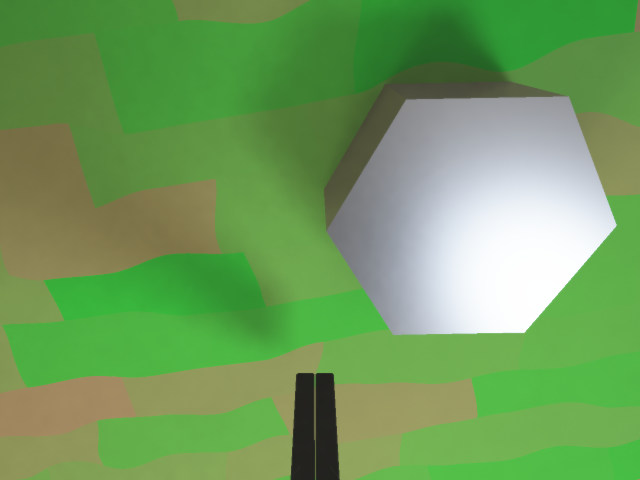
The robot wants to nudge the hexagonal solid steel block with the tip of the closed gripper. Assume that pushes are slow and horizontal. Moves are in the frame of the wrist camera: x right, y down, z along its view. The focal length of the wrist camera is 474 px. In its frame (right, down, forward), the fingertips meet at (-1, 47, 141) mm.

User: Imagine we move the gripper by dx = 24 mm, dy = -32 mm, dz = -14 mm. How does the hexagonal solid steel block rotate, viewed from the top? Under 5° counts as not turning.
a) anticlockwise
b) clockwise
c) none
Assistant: c

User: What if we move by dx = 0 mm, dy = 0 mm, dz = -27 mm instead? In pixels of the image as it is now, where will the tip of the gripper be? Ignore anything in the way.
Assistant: (313, 436)

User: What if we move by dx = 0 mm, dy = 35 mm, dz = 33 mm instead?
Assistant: (315, 464)

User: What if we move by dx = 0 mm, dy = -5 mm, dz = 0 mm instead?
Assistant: (315, 381)

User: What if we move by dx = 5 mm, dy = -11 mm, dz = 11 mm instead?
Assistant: (331, 351)

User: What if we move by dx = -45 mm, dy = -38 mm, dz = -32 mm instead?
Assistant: (115, 280)

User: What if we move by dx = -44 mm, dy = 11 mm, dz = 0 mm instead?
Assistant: (166, 437)

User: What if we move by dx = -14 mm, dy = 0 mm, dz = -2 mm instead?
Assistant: (268, 401)
